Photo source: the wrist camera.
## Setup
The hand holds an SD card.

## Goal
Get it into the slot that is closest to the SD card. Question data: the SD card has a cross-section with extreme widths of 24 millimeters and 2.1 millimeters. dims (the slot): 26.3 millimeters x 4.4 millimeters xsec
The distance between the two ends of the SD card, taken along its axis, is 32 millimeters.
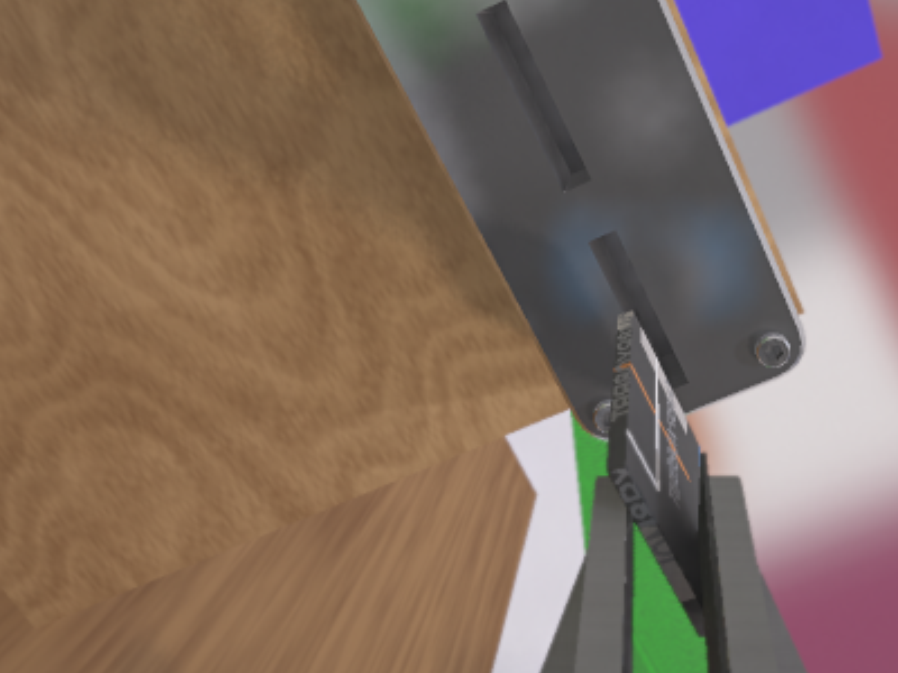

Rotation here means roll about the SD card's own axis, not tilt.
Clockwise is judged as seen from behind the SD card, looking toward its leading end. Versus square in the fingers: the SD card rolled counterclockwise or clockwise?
Counterclockwise
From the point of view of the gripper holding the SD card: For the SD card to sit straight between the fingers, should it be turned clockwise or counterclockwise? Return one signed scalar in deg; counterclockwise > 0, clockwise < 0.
-23.4
